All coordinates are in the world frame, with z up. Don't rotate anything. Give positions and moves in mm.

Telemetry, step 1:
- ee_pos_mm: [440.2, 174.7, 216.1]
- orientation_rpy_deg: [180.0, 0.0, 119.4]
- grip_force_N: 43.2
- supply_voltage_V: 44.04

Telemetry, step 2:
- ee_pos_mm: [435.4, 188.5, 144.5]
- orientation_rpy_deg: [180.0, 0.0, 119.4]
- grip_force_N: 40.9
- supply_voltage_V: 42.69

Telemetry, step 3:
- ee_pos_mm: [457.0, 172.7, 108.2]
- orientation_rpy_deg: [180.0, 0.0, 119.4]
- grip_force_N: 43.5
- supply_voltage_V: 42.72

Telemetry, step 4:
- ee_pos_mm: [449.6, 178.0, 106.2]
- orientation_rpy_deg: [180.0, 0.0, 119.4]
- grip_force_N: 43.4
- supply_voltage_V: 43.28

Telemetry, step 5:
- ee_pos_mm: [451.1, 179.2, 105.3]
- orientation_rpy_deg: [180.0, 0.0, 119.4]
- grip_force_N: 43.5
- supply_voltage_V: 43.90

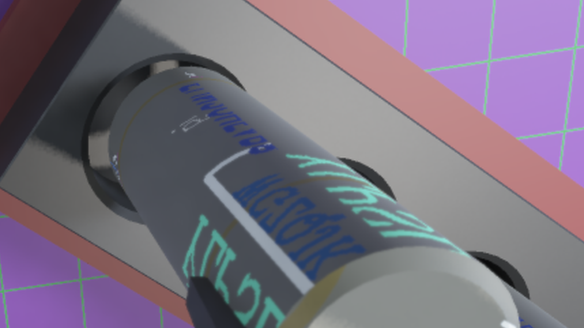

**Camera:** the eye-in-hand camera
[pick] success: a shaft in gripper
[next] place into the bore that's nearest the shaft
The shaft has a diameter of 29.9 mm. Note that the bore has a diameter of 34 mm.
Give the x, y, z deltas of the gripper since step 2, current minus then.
[15.7, -9.3, -39.2]
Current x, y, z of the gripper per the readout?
[451.1, 179.2, 105.3]
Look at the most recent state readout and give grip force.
43.5 N
